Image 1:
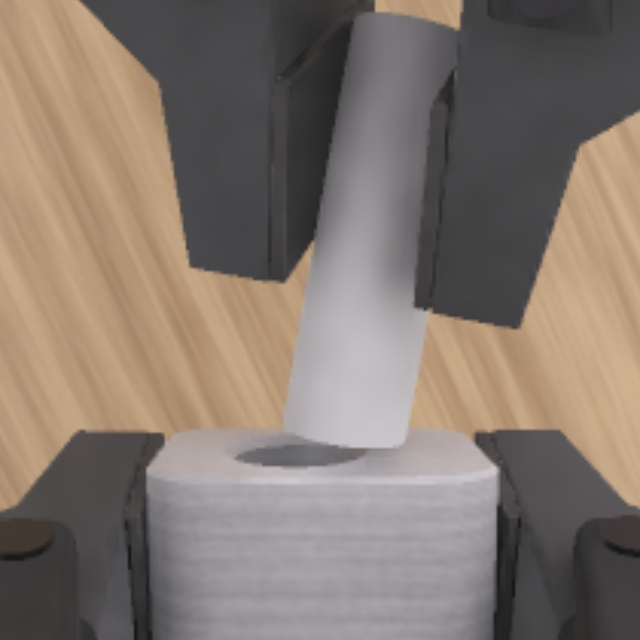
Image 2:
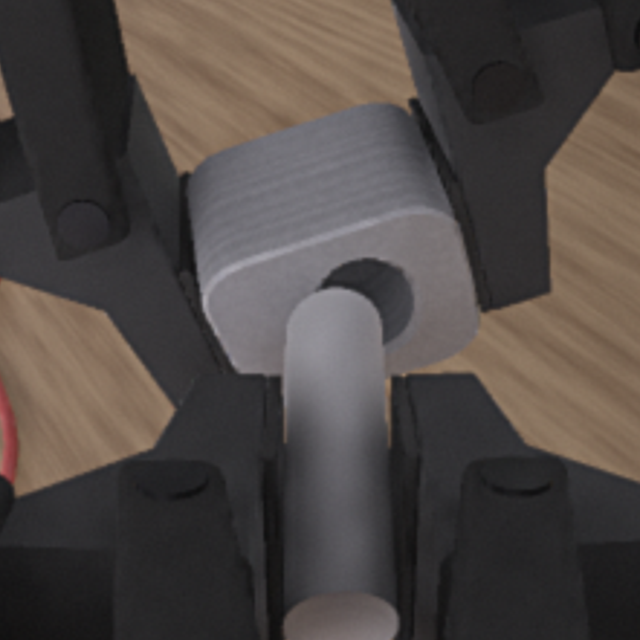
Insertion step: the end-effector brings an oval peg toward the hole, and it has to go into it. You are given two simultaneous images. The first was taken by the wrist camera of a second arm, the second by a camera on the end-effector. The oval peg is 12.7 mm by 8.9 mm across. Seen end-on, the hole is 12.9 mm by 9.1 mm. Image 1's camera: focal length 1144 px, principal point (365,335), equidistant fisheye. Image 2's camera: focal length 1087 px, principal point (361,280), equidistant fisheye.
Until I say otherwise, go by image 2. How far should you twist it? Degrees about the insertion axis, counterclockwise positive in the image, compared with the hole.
+18

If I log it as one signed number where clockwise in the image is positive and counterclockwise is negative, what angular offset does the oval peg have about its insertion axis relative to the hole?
18°

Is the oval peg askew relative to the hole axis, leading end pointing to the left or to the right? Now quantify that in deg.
10 degrees right

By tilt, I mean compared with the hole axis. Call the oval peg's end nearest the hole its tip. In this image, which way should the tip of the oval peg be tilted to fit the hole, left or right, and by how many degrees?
Left, 10 degrees
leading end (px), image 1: (344,431)
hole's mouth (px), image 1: (295,449)
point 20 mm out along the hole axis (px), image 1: (295,178)
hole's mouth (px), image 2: (368,310)
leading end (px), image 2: (333,334)
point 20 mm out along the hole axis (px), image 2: (417,486)
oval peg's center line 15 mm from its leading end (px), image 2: (336,468)
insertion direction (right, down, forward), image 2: [-0.20, -0.71, 0.68]
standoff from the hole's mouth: 1 mm
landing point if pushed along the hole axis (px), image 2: (331,323)
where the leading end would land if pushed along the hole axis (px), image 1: (344,449)
